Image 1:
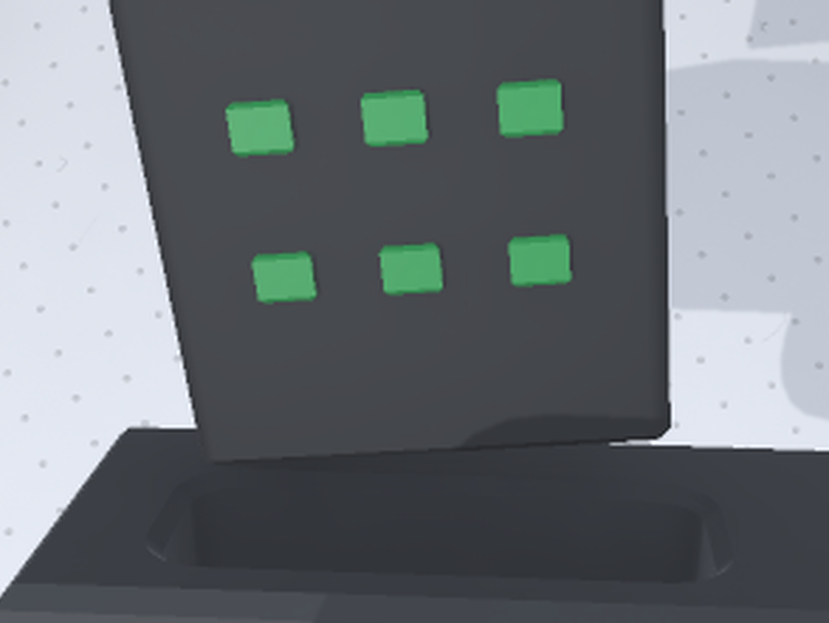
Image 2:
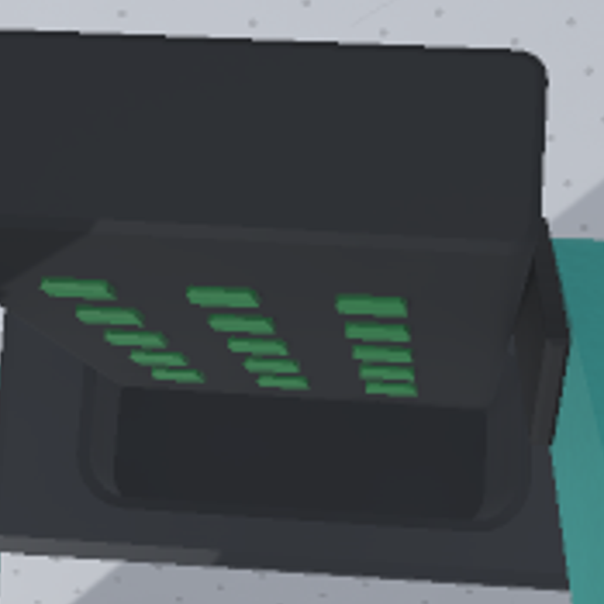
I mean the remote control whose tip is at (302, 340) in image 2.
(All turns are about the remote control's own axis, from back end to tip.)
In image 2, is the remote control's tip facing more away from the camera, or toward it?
Away
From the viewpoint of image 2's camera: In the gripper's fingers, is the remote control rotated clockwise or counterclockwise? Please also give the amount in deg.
2.1° clockwise
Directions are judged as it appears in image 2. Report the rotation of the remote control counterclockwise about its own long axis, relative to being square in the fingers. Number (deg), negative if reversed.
-2.1
